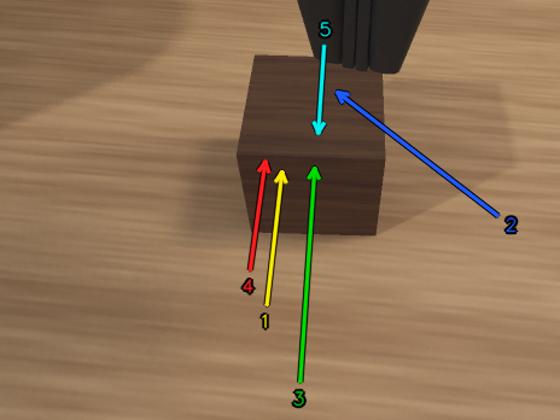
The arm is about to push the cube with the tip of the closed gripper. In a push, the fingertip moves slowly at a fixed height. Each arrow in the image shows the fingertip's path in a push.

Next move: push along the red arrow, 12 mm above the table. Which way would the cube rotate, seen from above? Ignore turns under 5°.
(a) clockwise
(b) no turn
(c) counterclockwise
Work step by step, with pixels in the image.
The push goes from (250, 269) to (265, 161).
In the image, it goes mostly up.
The center of mass is at (315, 146). Projected to the push's height, it's at (316, 161).
The push's line passes left of the center of mass.
Pushing up, left of the center of mass, turns it clockwise.
Answer: a
